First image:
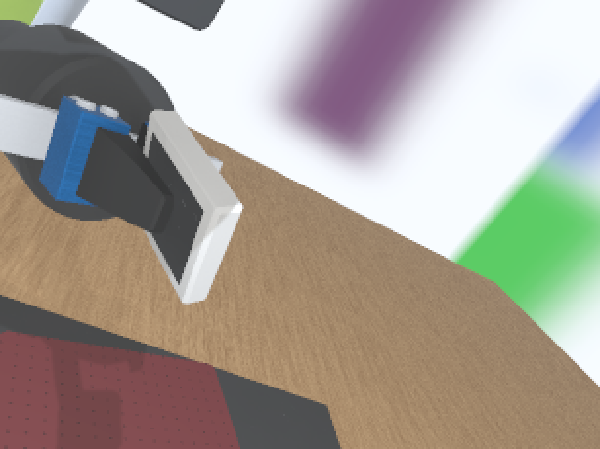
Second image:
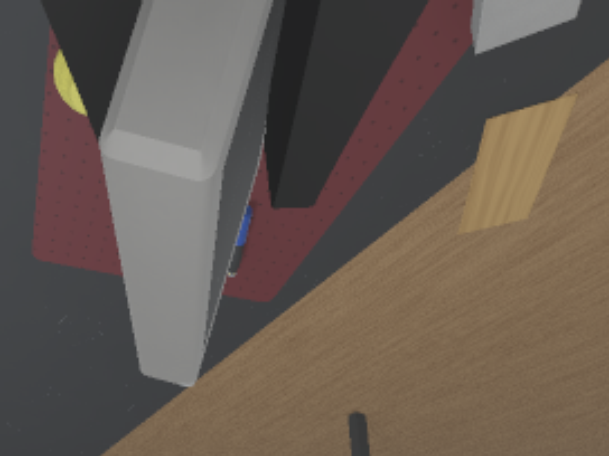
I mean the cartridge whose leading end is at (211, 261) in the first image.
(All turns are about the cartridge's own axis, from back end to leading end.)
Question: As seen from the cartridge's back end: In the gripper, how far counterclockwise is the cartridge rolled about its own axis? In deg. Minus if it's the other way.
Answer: -18
